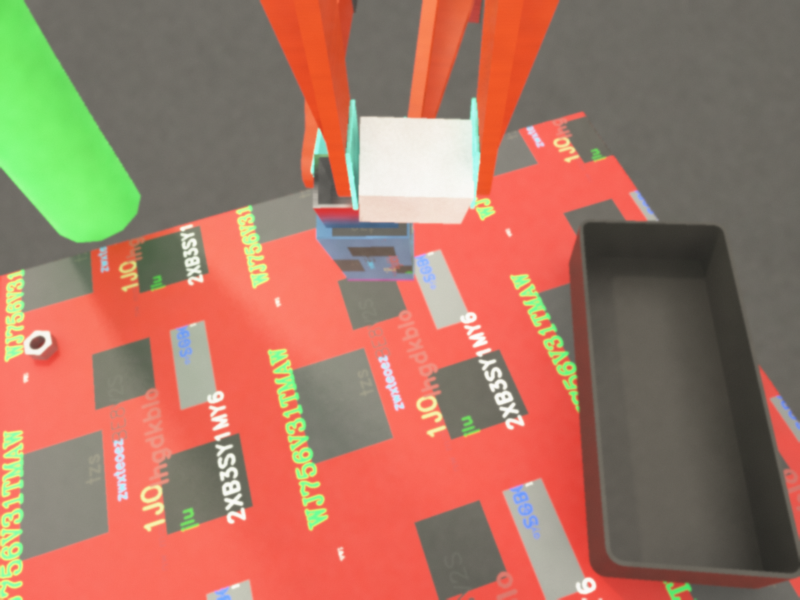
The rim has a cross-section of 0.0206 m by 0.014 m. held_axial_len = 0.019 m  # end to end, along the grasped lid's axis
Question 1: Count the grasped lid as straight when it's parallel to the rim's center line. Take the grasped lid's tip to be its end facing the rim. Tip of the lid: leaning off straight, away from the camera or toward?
Toward
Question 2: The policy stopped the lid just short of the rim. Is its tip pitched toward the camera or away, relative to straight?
Its tip is pitched toward the camera.
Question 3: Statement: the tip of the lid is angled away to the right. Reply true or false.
false
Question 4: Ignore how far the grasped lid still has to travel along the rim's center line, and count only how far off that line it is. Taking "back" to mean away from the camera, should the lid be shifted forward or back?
back
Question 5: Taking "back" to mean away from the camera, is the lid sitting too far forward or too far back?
too far forward
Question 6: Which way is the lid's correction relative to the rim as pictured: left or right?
Left
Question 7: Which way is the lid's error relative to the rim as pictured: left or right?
Right
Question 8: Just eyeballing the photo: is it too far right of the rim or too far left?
It's too far right.
